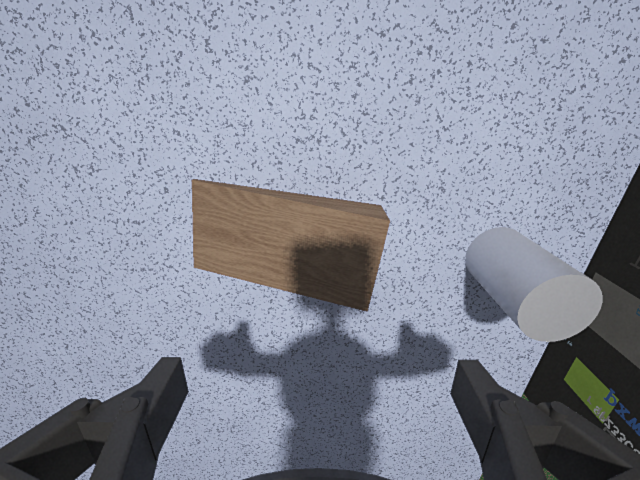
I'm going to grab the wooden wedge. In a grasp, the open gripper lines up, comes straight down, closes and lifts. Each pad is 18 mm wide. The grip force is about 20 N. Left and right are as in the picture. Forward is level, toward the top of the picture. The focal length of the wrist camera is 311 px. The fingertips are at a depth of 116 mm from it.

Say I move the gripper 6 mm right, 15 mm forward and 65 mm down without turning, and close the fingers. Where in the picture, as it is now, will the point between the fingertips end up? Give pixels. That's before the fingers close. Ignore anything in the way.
[330, 260]

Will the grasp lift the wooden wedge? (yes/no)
no

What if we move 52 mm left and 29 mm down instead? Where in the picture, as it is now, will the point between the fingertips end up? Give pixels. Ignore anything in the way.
[205, 325]

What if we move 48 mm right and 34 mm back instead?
[435, 436]

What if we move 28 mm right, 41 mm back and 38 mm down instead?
[371, 375]

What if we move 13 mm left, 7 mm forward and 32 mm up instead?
[271, 453]
